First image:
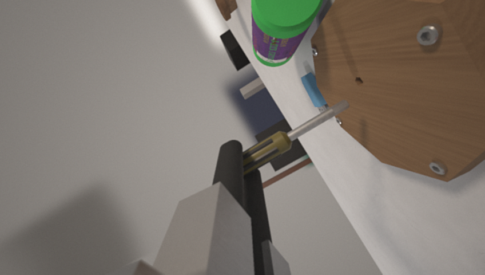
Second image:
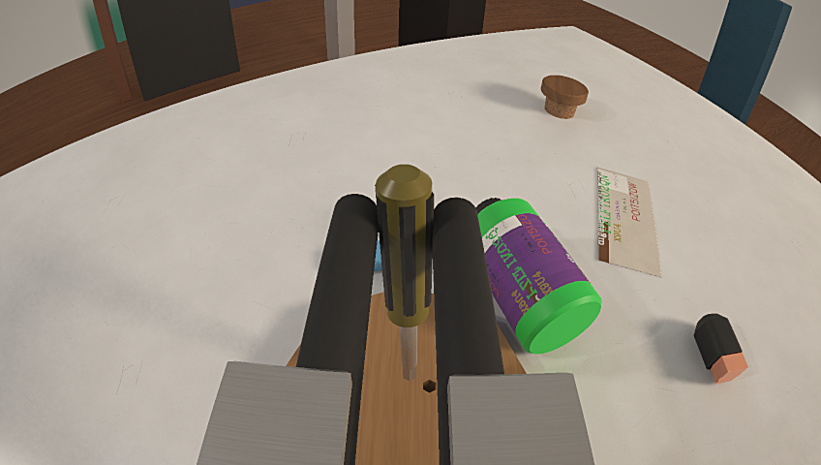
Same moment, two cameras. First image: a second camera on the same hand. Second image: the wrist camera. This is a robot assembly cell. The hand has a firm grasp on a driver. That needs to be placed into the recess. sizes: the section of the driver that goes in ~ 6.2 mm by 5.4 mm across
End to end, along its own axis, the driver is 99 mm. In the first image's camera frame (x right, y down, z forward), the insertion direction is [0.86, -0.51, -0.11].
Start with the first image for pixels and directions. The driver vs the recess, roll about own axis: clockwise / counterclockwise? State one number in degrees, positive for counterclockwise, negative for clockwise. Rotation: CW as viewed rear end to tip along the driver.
0
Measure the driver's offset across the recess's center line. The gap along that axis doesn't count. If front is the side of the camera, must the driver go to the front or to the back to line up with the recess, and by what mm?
To the front, 4 mm.
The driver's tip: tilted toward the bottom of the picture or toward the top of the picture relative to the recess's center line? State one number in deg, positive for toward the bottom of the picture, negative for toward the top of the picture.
-1
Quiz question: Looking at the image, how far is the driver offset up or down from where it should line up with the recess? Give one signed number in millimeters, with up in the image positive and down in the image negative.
-8 mm
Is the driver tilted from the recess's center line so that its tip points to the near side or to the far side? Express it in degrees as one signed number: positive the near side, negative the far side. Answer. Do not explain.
4
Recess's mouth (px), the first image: [359, 81]
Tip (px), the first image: [346, 103]
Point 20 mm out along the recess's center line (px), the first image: [328, 99]
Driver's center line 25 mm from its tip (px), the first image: [310, 124]
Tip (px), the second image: [409, 375]
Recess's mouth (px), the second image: [429, 386]
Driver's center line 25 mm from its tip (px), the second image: [408, 342]
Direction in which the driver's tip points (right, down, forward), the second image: [0.01, 0.74, 0.67]
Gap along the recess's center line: 10 mm
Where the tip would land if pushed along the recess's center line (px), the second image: [409, 385]
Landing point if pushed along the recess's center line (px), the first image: [362, 94]
